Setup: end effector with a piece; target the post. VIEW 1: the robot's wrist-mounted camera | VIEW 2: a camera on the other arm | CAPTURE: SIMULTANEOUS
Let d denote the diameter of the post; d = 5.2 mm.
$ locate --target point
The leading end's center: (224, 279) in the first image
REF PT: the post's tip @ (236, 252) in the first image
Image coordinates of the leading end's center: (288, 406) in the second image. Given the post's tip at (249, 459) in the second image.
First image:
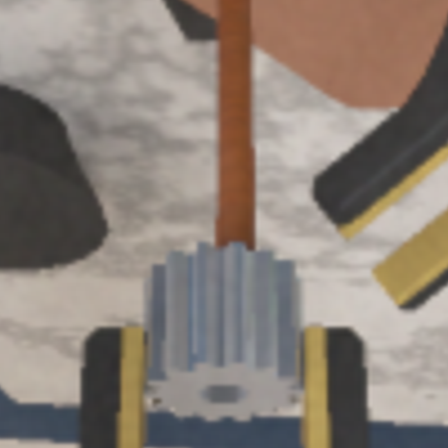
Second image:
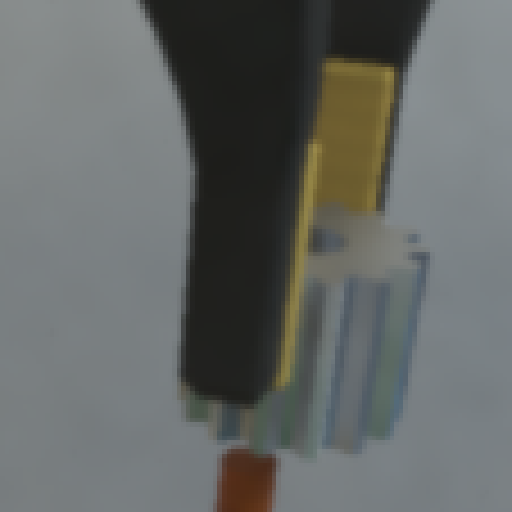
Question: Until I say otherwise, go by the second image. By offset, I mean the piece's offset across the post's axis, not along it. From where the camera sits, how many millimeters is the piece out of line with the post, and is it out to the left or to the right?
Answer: 3 mm, to the right
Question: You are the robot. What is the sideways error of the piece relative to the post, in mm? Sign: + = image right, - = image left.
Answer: +3 mm
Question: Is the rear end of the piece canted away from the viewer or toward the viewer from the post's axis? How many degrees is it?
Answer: 0°
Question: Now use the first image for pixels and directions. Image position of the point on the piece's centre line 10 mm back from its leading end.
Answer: (224, 352)
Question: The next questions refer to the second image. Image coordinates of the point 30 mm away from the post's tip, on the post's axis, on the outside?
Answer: (288, 126)
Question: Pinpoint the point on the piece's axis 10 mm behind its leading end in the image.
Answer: (301, 301)
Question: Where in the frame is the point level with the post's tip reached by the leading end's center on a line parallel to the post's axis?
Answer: (281, 458)
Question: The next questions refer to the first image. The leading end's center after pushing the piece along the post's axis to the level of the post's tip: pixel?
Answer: (224, 243)
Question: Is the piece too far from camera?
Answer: No
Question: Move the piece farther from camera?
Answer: Yes
